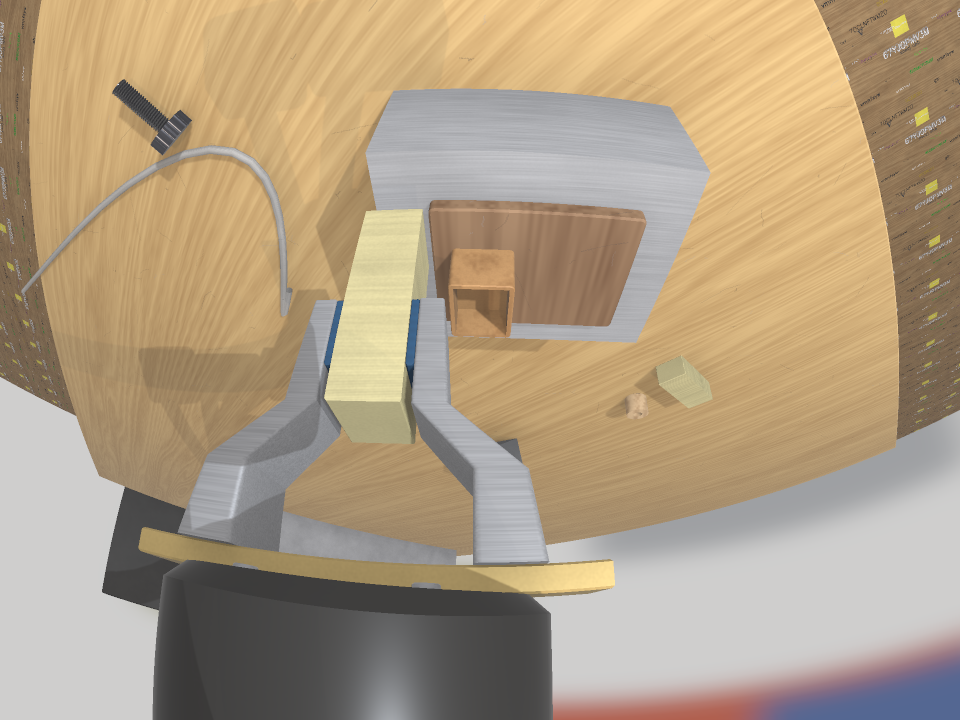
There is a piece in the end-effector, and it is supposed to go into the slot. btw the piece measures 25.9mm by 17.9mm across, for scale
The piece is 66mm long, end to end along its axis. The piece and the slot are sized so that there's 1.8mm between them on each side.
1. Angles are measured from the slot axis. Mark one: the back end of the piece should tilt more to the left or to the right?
left

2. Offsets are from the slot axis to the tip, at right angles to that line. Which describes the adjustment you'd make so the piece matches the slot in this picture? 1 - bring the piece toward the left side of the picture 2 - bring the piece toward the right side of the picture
2

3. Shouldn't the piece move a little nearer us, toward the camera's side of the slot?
No
